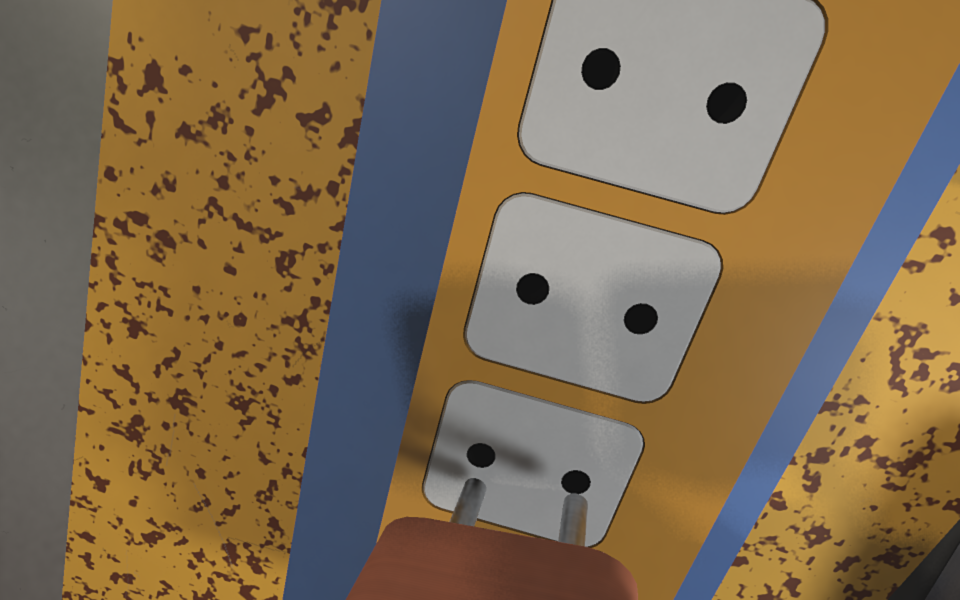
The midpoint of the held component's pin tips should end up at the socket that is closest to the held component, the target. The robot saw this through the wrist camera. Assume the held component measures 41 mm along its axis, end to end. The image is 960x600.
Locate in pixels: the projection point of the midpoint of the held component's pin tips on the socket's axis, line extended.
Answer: x=528, y=480
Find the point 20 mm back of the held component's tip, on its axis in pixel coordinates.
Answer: x=502, y=584
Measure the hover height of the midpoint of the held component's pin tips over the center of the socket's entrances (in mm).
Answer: 3.5 mm
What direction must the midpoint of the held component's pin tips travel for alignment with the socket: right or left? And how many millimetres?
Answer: Right, 0.6 mm
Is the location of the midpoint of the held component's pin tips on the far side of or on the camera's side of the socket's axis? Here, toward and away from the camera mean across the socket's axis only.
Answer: Far side
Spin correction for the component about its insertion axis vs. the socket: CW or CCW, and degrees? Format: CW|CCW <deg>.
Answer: CW 16
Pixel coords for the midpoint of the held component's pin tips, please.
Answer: x=524, y=493
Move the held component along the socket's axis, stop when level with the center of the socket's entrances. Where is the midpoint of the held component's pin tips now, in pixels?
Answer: x=525, y=481
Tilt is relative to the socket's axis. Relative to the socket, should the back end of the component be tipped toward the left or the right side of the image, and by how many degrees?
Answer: Toward the right side, 9 degrees
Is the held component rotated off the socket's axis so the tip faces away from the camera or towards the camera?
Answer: Towards
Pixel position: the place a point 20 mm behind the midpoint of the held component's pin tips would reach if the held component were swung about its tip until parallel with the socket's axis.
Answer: x=523, y=582
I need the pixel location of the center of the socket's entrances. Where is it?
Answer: x=528, y=468
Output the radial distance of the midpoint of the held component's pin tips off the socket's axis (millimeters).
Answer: 2.9 mm
